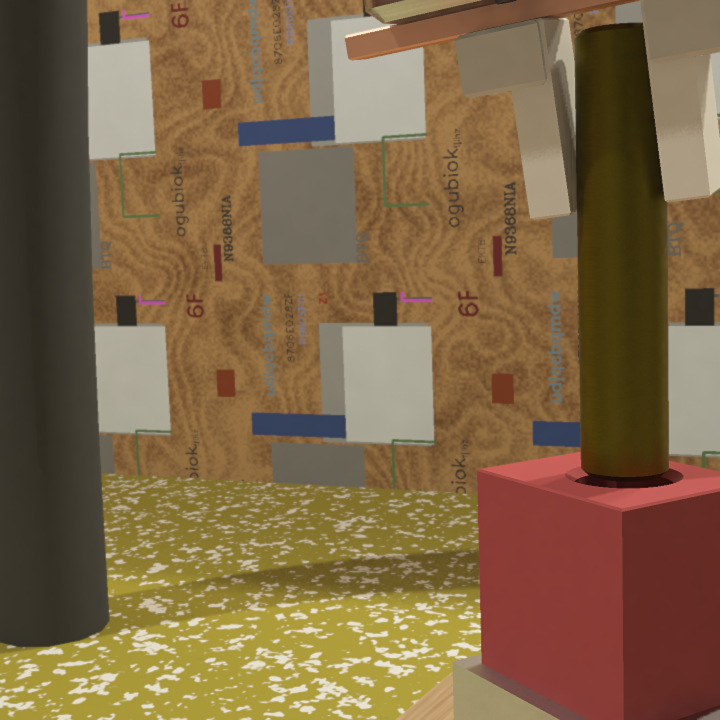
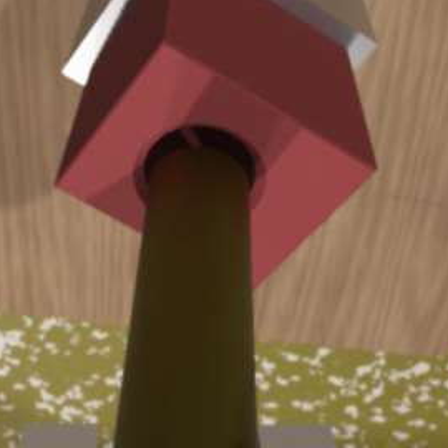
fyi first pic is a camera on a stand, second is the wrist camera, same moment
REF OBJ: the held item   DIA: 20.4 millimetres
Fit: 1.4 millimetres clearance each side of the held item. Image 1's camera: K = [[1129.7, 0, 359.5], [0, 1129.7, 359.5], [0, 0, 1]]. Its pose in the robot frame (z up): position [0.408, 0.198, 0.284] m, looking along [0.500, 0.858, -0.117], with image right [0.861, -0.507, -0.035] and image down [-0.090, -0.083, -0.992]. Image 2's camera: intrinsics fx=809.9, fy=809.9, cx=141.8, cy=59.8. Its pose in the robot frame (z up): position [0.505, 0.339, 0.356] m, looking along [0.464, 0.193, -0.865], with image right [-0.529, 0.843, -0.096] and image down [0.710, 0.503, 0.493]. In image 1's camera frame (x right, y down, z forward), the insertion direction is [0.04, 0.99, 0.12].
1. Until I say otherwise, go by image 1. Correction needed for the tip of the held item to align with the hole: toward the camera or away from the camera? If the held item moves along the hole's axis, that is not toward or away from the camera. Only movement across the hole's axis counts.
Toward

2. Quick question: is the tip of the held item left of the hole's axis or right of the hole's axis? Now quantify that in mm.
0 mm
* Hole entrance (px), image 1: (623, 475)
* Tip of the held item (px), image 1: (624, 473)
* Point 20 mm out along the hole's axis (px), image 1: (623, 391)
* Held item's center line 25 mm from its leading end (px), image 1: (623, 368)
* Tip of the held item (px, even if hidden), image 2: (199, 183)
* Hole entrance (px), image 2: (199, 178)
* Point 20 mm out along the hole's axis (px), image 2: (195, 246)
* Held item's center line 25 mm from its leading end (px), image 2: (194, 271)
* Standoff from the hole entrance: 0 mm
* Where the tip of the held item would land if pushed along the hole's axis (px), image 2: (199, 182)
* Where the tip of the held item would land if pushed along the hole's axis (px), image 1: (624, 474)

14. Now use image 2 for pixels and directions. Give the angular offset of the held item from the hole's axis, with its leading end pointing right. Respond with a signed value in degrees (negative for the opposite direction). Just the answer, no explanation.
0
